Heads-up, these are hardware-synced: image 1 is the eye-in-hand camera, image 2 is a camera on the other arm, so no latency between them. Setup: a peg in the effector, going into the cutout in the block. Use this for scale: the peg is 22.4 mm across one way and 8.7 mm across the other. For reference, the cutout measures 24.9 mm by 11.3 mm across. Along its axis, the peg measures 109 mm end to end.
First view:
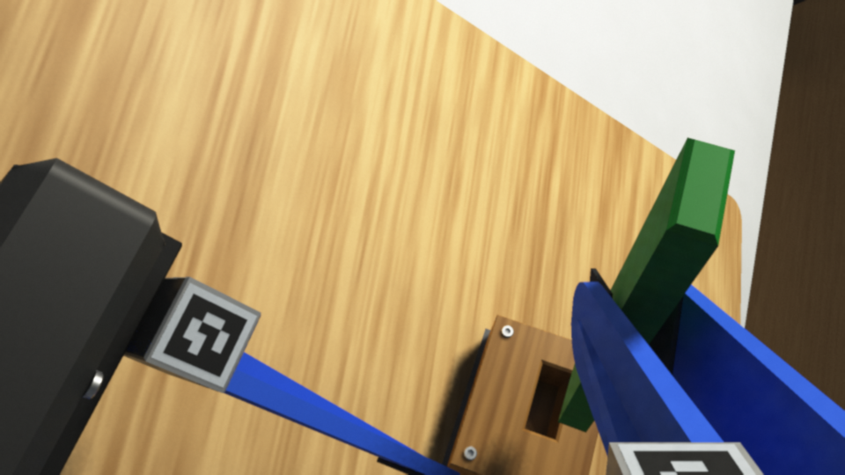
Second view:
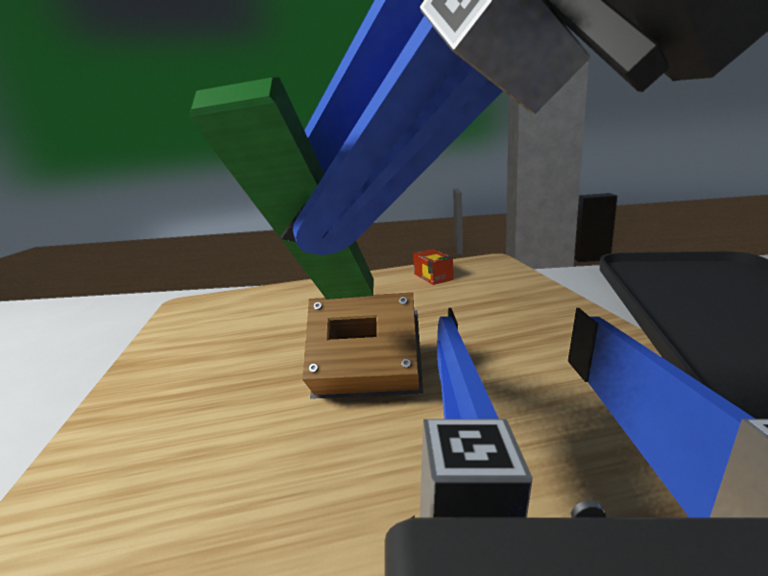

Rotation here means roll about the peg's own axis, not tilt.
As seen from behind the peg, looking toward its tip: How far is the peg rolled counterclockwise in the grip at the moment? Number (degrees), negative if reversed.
-21
